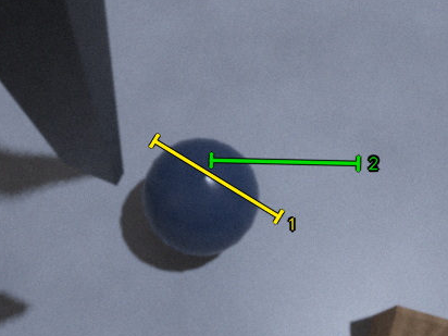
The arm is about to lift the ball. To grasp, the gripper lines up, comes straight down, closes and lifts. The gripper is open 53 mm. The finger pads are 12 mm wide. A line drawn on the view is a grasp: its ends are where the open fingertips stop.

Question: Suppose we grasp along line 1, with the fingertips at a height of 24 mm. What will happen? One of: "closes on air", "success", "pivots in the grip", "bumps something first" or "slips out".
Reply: success
